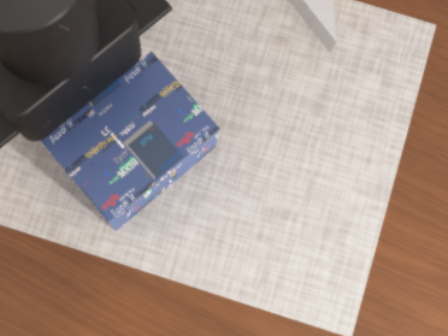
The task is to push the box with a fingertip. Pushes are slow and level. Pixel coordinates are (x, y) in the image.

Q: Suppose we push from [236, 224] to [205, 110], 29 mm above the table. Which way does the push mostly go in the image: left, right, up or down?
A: up

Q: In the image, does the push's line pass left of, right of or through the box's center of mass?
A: Right of it

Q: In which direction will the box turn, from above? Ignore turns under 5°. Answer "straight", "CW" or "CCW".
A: CCW
